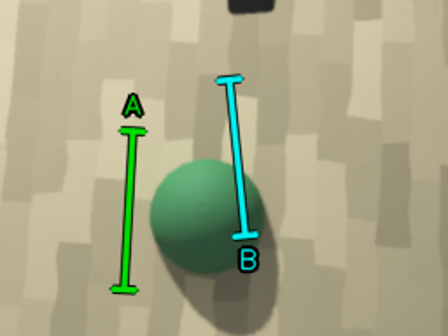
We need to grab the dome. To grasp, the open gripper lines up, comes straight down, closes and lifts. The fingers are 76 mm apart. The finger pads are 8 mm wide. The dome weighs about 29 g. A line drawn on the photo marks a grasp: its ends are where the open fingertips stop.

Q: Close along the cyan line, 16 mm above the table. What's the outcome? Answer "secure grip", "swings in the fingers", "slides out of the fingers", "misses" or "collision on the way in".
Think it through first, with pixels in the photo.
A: Open fingertips: (229, 79) and (245, 235)
Way in: a finger hits the dome at (235, 237).
Answer: collision on the way in
